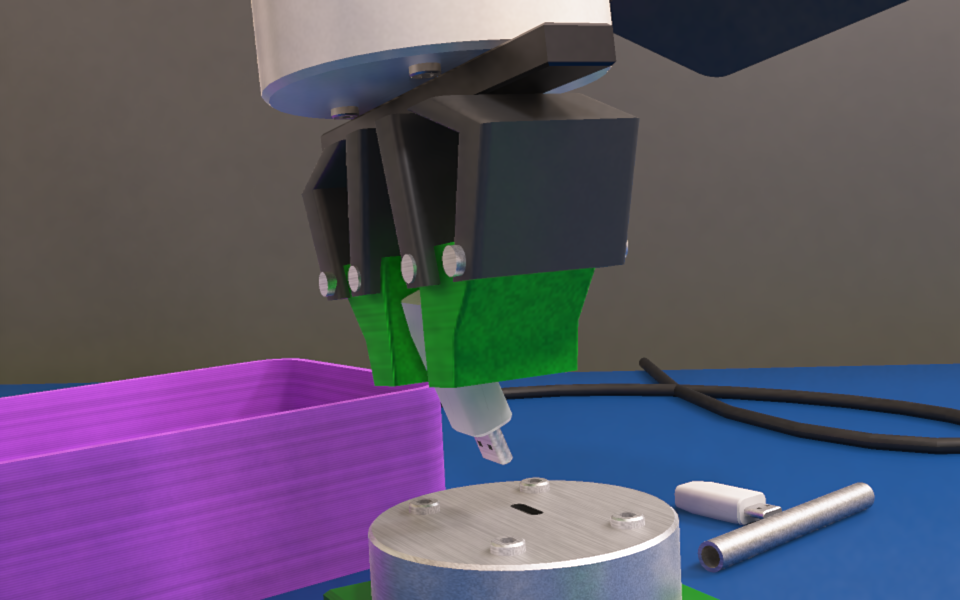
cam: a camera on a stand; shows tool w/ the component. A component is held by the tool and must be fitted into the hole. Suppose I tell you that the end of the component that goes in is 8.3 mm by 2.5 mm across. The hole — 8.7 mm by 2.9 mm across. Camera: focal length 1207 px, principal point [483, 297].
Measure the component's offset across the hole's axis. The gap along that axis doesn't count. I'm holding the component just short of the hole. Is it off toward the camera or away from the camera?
It's off toward the camera.
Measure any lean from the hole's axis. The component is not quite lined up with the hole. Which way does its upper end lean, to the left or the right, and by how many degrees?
To the left, 19°
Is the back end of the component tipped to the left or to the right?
left
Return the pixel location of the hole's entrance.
[526, 509]
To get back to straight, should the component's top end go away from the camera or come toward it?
Away
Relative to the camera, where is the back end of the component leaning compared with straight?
Toward the camera
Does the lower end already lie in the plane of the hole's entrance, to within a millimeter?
No
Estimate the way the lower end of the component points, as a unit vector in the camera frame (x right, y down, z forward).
[0.38, 0.89, 0.26]
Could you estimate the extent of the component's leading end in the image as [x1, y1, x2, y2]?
[483, 451, 513, 465]
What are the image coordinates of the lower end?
[498, 458]
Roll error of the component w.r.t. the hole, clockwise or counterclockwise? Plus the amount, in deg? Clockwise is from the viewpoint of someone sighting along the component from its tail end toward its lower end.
1 deg clockwise
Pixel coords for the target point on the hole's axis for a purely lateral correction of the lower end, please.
[523, 453]
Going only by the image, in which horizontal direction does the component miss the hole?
Leftward
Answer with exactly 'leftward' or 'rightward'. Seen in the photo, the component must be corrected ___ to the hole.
rightward
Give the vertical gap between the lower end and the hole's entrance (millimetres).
10
